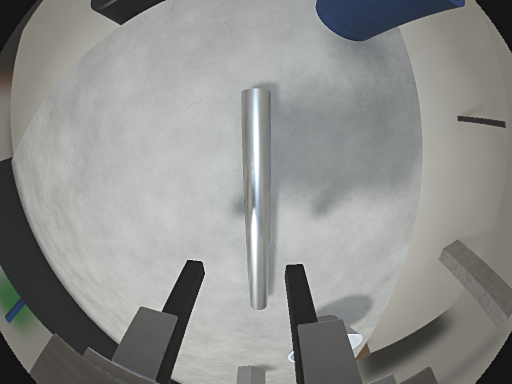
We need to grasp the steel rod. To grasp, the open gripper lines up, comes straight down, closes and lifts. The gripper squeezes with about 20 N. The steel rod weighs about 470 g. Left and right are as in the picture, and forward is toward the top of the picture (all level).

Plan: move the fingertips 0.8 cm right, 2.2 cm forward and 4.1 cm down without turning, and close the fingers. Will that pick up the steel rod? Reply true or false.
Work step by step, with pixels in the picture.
Open fingertips: (224, 212) and (291, 213)
Their height above the table: 0.6 cm
Way in: clear.
The fingers overlap it by 1.3 cm from their tips.
Width at the pads: 1.9 cm
Once gripped, the pads press on it head-on.
Weight: about 470 g
Center of mass: (257, 227), 1.1 cm horizontally from the middle of where it's gripped
The pads can hold that.
Answer: true

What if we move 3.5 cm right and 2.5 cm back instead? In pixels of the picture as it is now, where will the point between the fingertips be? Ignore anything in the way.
(293, 293)

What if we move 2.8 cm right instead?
(287, 269)

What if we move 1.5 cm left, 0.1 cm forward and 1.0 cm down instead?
(224, 258)
